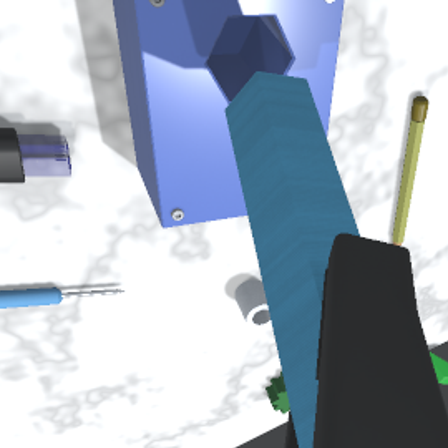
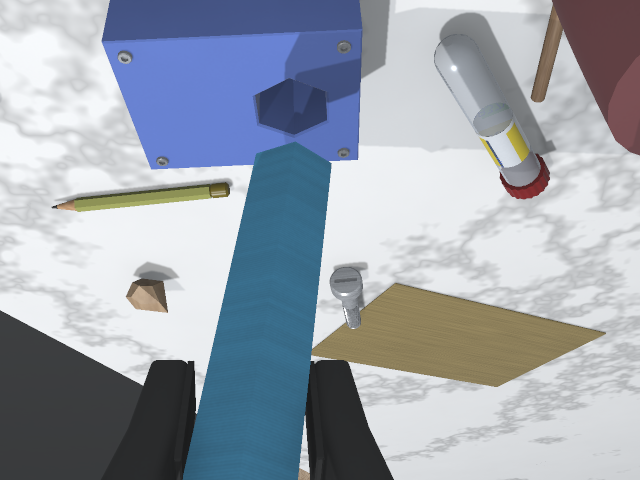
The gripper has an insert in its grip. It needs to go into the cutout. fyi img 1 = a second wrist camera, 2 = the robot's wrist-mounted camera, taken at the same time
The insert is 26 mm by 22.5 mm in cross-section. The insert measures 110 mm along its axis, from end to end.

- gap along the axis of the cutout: 31 mm
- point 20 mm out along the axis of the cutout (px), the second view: [292, 156]
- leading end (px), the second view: [292, 174]

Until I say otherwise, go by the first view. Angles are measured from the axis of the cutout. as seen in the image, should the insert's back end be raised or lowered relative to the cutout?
it should be raised.
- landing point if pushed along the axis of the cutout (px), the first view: [236, 62]
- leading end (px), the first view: [273, 115]
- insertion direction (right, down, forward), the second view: [-0.04, -0.84, 0.54]
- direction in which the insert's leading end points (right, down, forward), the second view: [0.08, -0.74, 0.67]
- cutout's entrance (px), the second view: [291, 109]
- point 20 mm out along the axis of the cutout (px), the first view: [275, 94]
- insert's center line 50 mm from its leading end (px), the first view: [312, 253]

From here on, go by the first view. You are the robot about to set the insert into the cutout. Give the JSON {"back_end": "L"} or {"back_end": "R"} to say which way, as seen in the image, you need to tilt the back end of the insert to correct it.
{"back_end": "R"}

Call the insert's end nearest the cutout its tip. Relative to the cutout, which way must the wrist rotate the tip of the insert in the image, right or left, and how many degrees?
Left, 11 degrees
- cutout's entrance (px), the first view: [251, 61]
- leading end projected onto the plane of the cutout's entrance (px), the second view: [291, 99]

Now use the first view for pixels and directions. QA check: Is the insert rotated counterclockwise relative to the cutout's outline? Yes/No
No

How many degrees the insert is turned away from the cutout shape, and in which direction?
7° clockwise
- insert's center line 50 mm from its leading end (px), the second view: [270, 308]
